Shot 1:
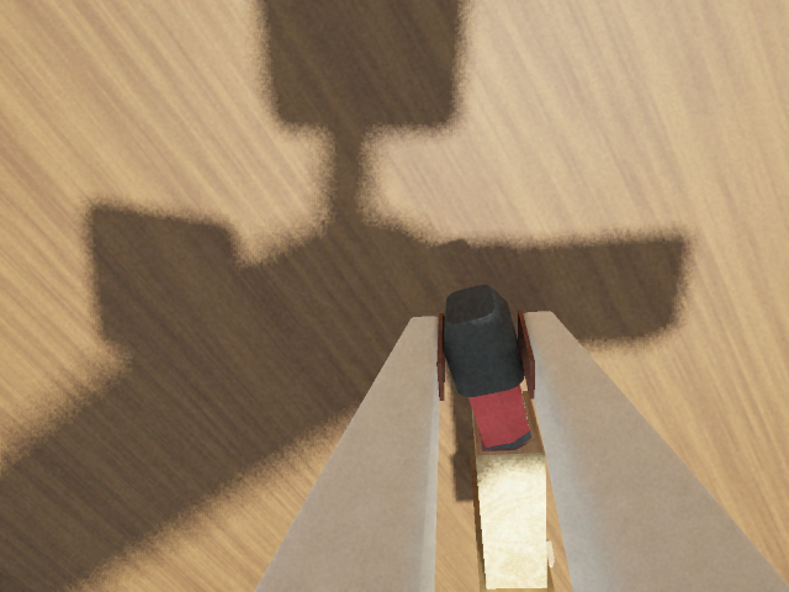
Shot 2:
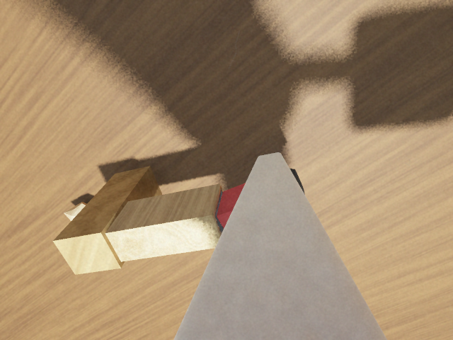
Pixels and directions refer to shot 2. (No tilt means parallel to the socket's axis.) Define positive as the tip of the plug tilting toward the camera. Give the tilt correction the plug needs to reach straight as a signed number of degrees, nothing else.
7
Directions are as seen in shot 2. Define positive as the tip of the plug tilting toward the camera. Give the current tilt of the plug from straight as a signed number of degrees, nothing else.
-7
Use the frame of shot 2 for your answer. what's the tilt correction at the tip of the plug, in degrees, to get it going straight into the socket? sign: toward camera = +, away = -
+7°
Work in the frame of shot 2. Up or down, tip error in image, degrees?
Down 9°
